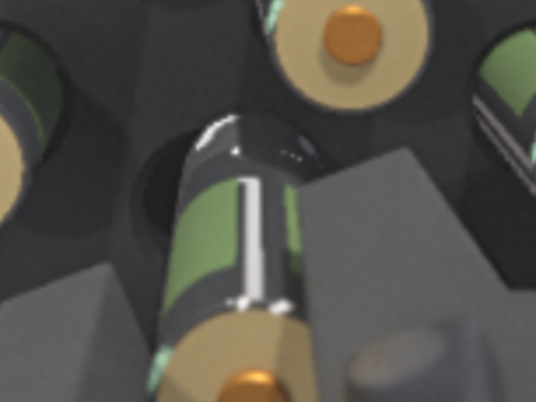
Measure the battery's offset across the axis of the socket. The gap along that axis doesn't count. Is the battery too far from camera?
No

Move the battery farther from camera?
Yes

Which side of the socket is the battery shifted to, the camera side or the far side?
The camera side, 3.1 mm.

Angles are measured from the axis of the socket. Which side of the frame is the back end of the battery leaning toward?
Left

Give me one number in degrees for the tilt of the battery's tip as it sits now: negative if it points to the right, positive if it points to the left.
-2°

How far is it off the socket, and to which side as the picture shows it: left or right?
4.1 mm to the right

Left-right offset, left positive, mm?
-4.1 mm
